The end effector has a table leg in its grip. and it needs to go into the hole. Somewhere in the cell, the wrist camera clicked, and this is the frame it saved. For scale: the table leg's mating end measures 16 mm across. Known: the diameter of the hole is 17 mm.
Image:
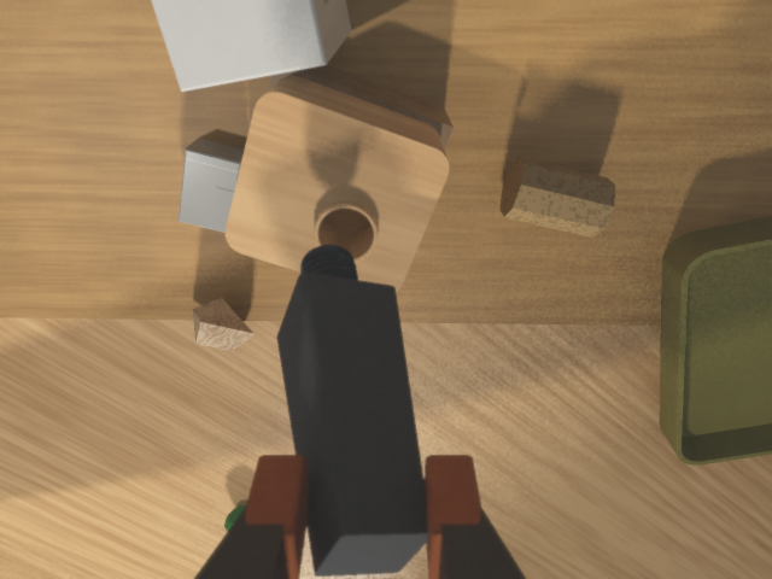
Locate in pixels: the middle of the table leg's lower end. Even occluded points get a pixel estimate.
[327, 264]
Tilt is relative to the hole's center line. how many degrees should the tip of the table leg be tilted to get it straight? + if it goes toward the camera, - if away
-14°
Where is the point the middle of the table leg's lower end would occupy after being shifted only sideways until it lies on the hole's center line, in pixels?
[343, 251]
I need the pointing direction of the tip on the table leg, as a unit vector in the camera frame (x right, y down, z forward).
[-0.17, -0.69, 0.70]
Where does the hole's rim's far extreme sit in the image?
[341, 259]
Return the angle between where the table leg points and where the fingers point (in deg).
19
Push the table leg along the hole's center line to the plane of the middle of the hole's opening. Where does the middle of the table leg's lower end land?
[331, 246]
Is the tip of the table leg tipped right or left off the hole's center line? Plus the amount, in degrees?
13° left
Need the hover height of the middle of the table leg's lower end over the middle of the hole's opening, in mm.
12
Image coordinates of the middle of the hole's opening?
[345, 234]
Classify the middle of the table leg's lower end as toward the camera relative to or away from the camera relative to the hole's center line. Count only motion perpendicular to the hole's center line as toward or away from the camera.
Away
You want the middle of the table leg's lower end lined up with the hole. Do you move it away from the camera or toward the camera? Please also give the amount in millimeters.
5 mm toward
